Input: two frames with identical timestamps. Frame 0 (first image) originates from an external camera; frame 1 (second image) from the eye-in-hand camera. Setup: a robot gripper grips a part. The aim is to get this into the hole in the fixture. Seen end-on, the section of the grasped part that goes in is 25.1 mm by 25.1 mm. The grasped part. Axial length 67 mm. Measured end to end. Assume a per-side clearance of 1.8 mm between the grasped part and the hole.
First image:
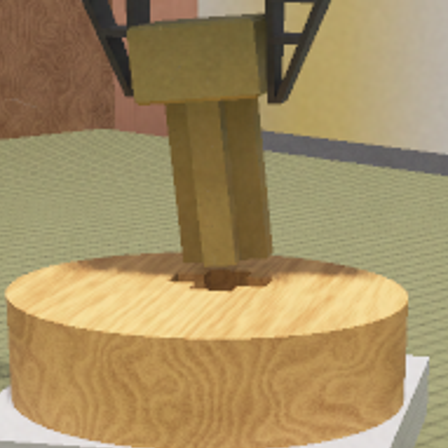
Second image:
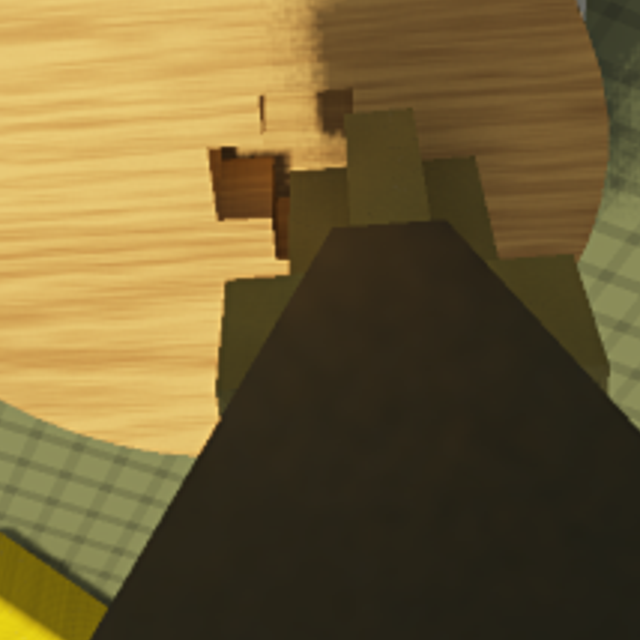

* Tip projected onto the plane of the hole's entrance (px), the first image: (228, 273)
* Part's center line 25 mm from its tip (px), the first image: (219, 171)
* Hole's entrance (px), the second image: (312, 178)
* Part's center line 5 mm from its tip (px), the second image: (385, 210)
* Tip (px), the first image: (228, 258)
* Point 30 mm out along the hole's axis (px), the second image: (313, 316)
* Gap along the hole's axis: 4.5 mm
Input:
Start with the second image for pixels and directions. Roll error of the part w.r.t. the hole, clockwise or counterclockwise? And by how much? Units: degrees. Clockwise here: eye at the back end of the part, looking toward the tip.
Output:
1° counterclockwise
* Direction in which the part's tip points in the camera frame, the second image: [0.06, -0.53, 0.85]
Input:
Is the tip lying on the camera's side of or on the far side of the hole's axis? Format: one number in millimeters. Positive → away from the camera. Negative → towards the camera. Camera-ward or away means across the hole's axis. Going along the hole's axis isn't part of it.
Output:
-0.1
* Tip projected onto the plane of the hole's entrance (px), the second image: (382, 174)
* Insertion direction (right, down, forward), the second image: [0.05, -0.62, 0.79]
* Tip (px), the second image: (383, 192)
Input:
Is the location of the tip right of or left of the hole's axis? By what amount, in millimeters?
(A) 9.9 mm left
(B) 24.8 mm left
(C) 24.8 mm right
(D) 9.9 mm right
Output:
D
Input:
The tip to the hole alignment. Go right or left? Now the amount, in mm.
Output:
9.9 mm left
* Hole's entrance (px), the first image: (221, 280)
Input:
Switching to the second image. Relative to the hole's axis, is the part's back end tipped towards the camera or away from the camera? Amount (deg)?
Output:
6° towards
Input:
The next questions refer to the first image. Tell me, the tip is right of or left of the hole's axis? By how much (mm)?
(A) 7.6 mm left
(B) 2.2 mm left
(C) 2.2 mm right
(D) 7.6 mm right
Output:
C
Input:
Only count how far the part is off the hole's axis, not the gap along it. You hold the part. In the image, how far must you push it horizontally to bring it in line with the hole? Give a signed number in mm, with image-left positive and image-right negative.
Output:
+2.2 mm
